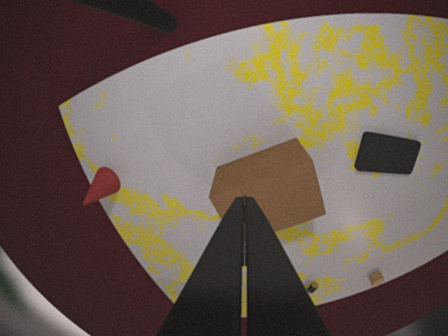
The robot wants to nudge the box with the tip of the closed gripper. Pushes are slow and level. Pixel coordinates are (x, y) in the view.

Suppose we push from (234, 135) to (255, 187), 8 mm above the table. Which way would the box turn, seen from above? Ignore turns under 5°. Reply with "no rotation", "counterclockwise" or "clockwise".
counterclockwise
